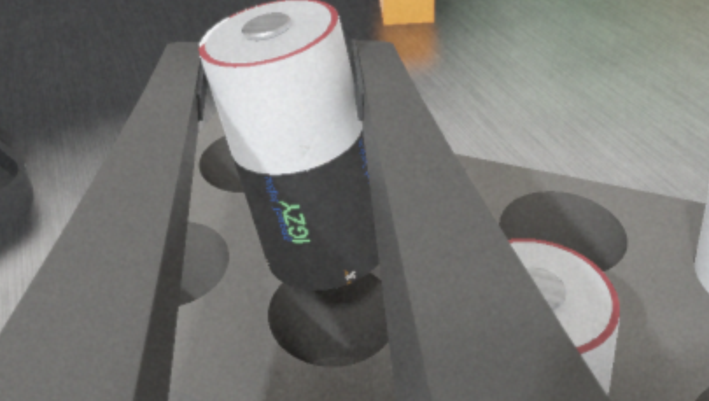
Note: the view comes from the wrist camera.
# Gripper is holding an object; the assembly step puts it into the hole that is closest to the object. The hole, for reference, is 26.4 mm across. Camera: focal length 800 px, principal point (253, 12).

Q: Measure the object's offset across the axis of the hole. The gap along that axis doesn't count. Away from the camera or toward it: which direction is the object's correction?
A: Toward the camera.
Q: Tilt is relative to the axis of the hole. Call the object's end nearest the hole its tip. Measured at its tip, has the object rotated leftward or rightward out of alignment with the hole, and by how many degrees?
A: Rightward, 9°
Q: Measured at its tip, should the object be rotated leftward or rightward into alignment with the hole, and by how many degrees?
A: Leftward, 9°
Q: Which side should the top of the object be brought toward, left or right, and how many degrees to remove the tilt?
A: Right, 9°
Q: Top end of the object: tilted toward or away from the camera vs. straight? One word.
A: away
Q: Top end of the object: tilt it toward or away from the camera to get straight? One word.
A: toward
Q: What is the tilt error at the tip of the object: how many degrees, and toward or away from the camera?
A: 4° toward the camera
